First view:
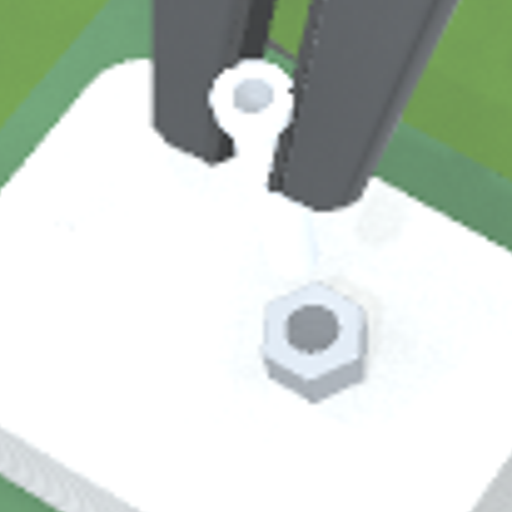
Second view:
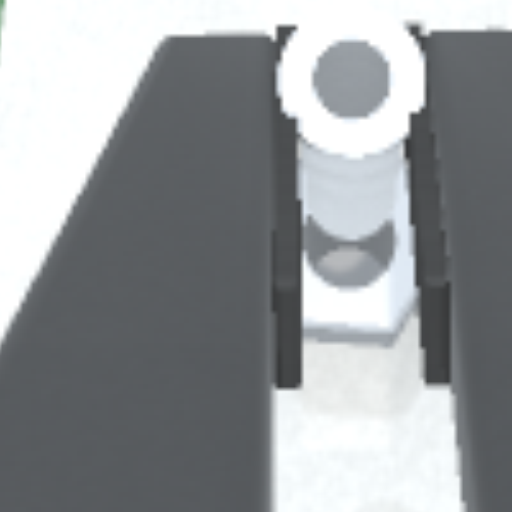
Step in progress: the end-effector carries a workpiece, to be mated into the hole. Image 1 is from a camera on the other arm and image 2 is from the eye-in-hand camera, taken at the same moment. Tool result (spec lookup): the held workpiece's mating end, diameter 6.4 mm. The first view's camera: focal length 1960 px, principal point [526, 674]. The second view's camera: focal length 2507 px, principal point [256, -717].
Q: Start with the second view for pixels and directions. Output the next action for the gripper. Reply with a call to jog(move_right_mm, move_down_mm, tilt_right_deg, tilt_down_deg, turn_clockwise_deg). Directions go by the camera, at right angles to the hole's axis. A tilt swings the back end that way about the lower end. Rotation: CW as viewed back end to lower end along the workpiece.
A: jog(-0.1, -0.1, 0, 0, 0)
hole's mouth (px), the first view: [312, 328]
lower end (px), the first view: [293, 255]
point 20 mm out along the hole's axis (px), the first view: [292, 250]
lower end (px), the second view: [350, 191]
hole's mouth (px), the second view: [348, 239]
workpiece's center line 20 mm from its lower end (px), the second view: [351, 127]
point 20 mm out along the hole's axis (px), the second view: [348, 186]
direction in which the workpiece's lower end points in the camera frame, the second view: [0.03, 0.51, 0.86]
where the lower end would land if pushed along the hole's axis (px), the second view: [350, 240]
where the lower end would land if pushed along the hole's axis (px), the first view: [311, 328]
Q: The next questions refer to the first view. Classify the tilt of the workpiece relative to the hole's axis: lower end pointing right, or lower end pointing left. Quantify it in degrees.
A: 0°
